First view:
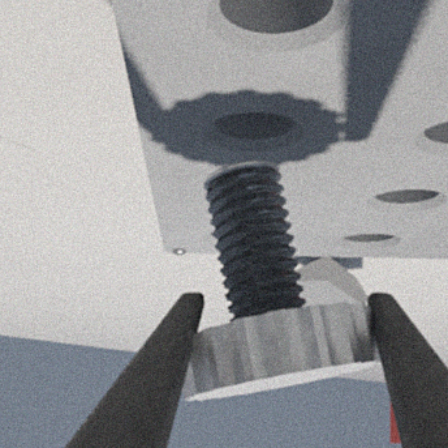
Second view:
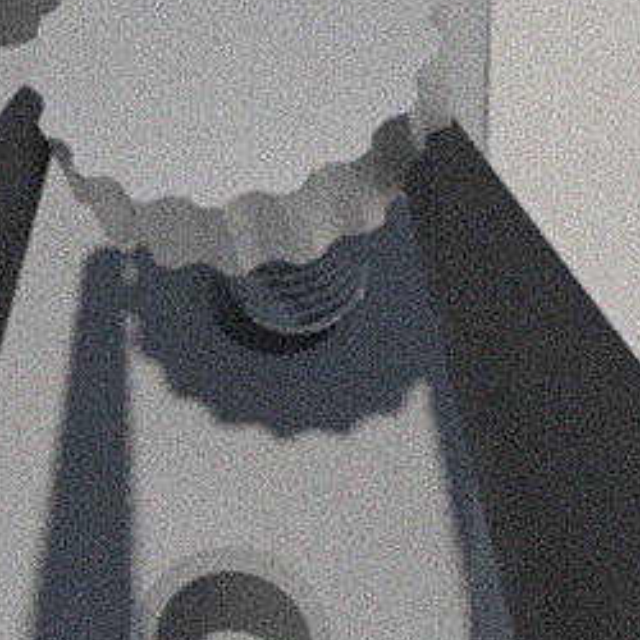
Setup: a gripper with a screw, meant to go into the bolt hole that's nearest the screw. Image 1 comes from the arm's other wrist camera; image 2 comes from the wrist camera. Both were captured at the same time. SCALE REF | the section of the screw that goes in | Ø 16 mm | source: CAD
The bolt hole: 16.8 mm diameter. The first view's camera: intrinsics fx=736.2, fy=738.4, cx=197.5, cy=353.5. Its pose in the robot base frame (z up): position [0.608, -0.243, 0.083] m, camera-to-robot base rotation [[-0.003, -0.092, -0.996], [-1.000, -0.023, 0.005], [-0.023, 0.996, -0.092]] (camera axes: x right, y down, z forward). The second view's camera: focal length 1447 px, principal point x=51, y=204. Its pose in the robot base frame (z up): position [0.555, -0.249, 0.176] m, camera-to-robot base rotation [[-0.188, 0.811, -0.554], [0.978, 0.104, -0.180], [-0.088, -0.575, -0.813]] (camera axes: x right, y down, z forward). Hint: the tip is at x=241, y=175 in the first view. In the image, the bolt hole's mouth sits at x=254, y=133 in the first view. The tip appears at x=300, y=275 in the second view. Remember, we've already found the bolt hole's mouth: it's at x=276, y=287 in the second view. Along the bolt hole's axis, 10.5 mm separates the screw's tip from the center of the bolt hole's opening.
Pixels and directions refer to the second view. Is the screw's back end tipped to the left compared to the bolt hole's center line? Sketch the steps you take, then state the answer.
Tip at x=300, y=275
30 mm back along its center line: x=252, y=115
If it were straight, that would be at x=316, y=111
The difference has a component of 63.3 px to the left
At about 10.35 px/mm, that's 63.3 / 10.35 = 6.1 mm
Its back end leans asin(6.1 / 30) = 12° that way, so its tip points to the right
Final answer: yes
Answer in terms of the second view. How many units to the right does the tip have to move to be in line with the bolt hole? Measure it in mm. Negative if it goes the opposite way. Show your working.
Tip at x=300, y=275, bolt hole at x=276, y=287
Gap along the axis ≈ 10.5 mm
Pushed straight in, it lands at x=295, y=322
Its miss has a component of 22.2 px to the right
Scale that way ≈ 8.37 px/mm
Offset = 22.2 / 8.37 = 2.7 mm
Final answer: -2.7
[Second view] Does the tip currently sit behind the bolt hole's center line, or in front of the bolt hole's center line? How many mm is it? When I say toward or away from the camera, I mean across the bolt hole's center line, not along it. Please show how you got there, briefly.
The second view: tip at x=300, y=275, bolt hole at x=276, y=287
The first view: tip at x=241, y=175, bolt hole at x=254, y=133
Let g be the gap along the axis, d the offset away from the second view's camera, and s the offset to the right in the second view
s ≈ 2.7 mm
In the second view it looks 1.5 mm out along the axis: 0.53 g + 0.85 d - 0.01 s = 1.5
In the first view it looks 7.9 mm out along the axis: 0.93 g + 0.37 d - 0.01 s = 7.9
Solving: g = 10.4 mm, d = -4.7 mm
Final answer: in front, 4.7 mm
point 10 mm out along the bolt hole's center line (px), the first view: x=253, y=180
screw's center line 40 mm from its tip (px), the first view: x=279, y=371
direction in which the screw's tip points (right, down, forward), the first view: [-0.18, -0.98, 0.12]
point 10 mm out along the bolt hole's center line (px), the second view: x=279, y=241
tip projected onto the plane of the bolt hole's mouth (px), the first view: x=241, y=124
